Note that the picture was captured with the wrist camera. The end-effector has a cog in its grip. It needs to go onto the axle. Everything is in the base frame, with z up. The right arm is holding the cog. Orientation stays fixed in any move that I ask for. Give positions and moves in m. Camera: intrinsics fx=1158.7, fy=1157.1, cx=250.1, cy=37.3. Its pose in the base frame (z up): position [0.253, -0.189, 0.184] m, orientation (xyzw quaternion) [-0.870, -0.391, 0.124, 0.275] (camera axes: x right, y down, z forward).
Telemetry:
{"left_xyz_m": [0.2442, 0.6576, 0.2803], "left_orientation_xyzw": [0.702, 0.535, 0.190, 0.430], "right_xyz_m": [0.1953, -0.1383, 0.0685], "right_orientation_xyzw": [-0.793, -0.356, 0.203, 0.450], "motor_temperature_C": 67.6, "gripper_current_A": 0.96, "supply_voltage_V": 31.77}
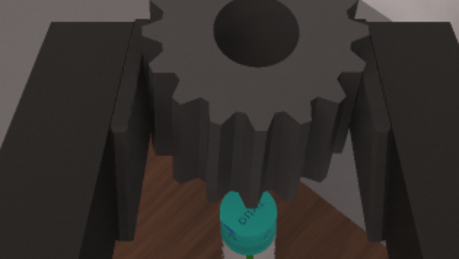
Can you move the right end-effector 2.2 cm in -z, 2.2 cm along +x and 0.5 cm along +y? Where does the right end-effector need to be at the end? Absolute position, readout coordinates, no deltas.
[0.2173, -0.1333, 0.0465]

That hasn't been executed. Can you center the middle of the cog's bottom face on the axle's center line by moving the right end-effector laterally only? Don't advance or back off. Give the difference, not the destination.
[0.0001, -0.0001, 0.0000]
